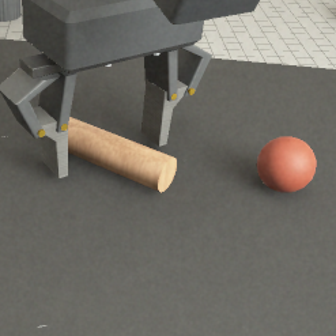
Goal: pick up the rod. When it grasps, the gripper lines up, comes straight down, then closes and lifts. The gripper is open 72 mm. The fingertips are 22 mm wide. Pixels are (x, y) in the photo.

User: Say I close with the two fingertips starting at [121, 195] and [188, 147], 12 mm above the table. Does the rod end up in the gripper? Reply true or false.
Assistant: true
